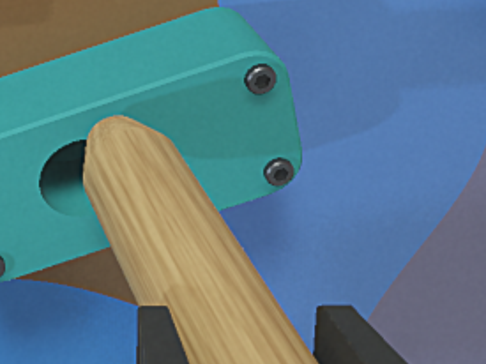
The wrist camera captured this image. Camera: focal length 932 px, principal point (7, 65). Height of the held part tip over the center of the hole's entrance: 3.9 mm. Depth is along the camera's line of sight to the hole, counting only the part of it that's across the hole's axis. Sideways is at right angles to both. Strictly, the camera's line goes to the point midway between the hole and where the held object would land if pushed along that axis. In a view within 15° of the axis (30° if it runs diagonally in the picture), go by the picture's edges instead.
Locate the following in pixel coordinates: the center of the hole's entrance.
(84, 178)
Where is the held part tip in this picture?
(113, 139)
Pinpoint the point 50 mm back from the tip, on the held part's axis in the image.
(229, 347)
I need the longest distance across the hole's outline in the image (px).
92 px
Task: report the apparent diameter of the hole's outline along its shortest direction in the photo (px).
75 px
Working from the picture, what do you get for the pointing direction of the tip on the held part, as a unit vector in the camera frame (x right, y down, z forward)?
[-0.20, -0.46, 0.86]
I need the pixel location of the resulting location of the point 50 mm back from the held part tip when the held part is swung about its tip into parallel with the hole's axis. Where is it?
(204, 343)
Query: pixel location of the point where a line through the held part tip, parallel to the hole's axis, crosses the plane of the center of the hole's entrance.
(108, 128)
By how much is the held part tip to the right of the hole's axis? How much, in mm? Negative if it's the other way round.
+7
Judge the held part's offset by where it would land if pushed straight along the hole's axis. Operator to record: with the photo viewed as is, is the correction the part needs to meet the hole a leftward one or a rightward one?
Leftward
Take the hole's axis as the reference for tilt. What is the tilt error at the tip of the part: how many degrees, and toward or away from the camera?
2.8° toward the camera
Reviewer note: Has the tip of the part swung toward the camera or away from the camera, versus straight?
The tip has swung 2.8° toward the camera.
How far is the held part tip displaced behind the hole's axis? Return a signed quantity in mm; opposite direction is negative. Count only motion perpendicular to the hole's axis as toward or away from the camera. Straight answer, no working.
-8
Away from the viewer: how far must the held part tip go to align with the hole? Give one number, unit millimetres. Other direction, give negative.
+8
